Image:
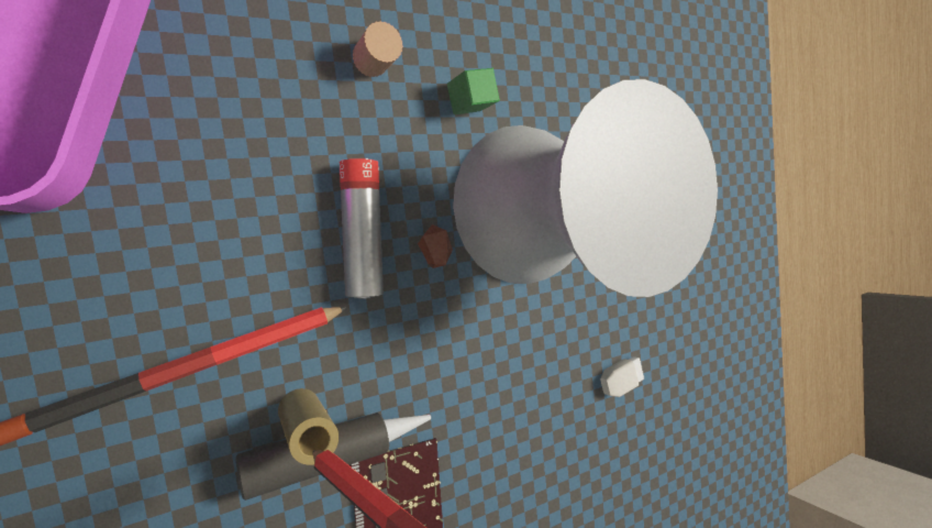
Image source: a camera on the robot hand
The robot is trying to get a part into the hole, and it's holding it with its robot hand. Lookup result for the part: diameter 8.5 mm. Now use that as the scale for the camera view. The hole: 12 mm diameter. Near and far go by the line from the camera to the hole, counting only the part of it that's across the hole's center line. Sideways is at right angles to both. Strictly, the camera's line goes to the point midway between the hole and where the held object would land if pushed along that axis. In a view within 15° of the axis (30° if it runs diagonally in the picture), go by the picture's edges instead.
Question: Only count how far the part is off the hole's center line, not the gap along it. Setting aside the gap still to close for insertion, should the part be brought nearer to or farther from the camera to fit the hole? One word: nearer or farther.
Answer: farther
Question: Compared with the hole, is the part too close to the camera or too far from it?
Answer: Too close
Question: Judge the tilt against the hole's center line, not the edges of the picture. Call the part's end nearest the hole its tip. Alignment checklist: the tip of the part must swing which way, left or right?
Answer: right
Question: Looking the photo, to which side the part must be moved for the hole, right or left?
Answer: Right
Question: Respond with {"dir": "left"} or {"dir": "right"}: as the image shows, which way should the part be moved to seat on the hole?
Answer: {"dir": "right"}
